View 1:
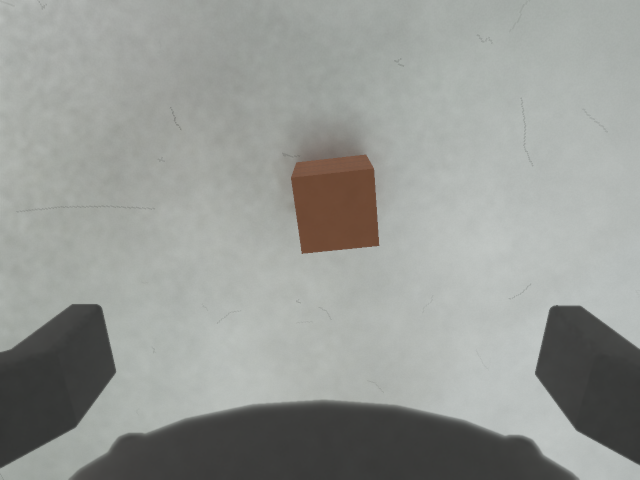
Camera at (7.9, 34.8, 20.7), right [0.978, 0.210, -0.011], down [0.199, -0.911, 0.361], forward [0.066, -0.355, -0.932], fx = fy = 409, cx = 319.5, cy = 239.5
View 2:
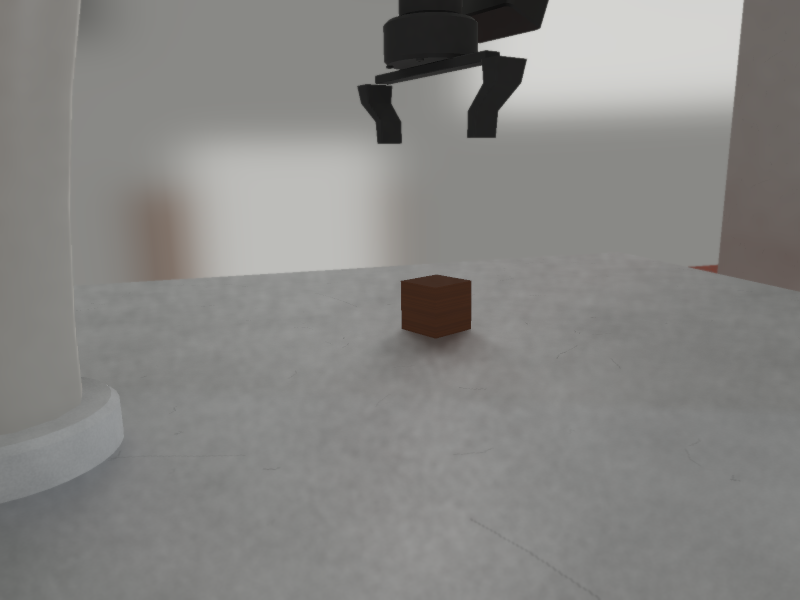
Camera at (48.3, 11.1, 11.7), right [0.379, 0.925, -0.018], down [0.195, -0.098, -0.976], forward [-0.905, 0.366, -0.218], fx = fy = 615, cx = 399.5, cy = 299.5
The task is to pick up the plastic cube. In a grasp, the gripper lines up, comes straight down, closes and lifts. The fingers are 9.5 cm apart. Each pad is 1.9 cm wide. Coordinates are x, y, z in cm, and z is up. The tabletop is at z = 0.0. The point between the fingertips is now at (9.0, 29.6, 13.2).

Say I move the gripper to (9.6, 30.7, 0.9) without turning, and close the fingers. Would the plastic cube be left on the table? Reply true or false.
false

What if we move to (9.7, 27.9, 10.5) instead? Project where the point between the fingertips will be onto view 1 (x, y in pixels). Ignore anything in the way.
(335, 338)

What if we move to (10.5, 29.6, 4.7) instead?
(361, 227)
